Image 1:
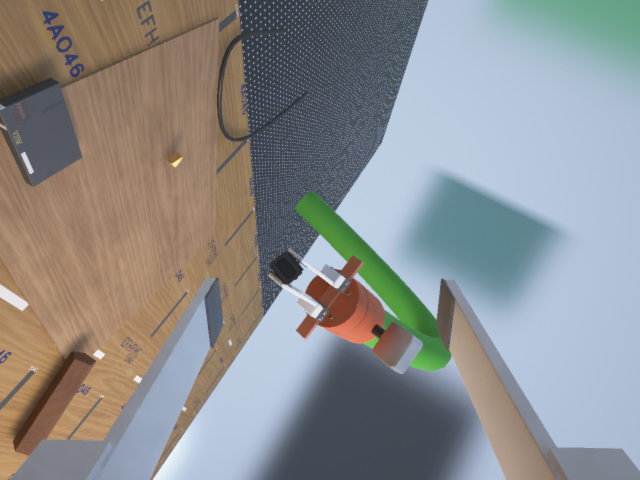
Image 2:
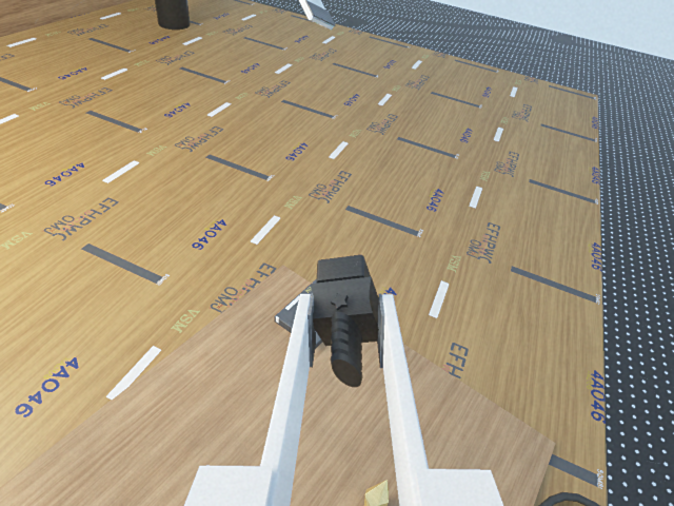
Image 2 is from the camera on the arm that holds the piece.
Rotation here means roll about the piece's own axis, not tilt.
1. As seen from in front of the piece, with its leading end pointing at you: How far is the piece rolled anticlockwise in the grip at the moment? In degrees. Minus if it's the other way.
-13

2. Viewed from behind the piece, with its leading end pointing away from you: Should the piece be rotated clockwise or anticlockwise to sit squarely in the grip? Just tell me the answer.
clockwise

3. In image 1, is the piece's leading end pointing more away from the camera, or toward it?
toward

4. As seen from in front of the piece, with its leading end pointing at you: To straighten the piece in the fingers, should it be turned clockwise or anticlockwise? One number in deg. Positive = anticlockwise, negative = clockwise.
13
